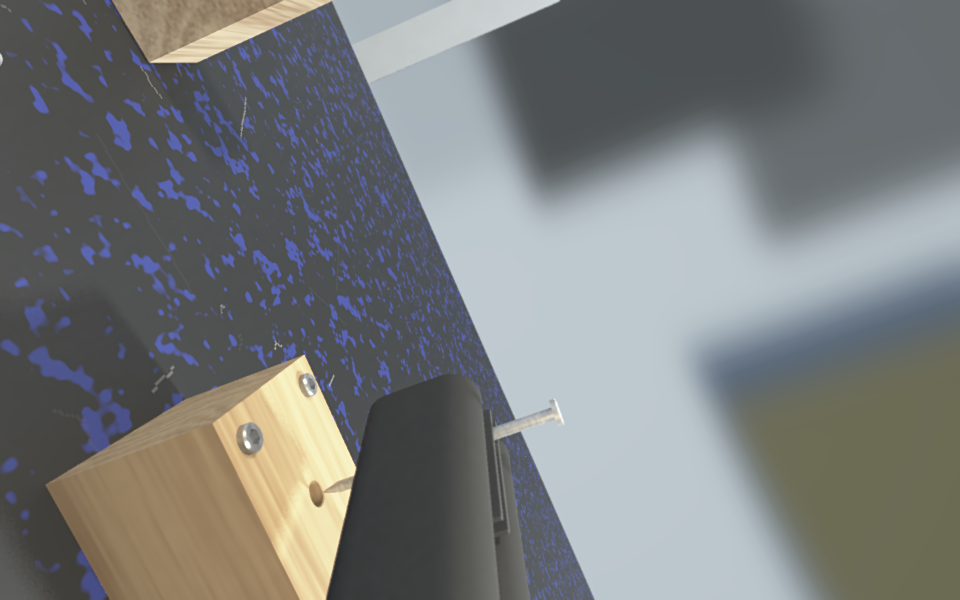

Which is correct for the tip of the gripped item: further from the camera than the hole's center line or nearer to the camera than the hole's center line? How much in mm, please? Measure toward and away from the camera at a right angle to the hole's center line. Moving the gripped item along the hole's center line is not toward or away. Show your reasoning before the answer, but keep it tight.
Tip at (323, 492), hole at (316, 493)
Gap along the axis ≈ 1.9 mm
Pushed straight in, it lands at (313, 495)
Its miss has a component of 3.4 px nearer to the camera
Scale that way ≈ 2.77 px/mm
Offset = 3.4 / 2.77 = 1.2 mm
Answer: nearer, 1.2 mm
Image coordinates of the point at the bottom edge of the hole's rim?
(320, 506)
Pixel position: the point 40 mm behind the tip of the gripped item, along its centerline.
(526, 422)
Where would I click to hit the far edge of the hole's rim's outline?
(323, 491)
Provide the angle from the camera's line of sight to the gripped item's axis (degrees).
62°
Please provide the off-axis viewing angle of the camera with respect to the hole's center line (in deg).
62°
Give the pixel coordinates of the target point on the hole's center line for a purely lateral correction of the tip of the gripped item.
(326, 489)
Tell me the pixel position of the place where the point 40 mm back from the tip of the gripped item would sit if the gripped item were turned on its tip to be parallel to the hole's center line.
(526, 422)
